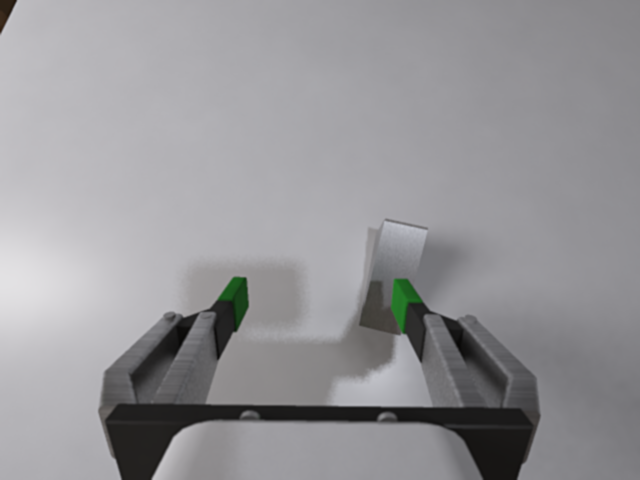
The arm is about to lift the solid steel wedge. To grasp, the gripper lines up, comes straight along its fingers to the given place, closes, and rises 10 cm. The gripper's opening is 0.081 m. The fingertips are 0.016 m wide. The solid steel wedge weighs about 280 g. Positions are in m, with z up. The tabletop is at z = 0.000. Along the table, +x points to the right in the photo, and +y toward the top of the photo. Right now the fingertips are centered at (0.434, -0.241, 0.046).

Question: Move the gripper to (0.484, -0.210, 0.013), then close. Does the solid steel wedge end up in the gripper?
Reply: Yes.

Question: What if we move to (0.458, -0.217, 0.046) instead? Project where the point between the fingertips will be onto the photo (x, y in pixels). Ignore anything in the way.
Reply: (359, 252)

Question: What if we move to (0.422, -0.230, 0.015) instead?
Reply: (301, 282)

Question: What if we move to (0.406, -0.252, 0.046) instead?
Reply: (268, 312)

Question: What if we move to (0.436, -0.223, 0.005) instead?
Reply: (321, 274)

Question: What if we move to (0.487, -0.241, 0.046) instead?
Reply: (412, 293)

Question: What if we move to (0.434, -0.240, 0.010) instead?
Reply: (320, 298)

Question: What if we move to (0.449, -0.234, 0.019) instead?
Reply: (341, 288)
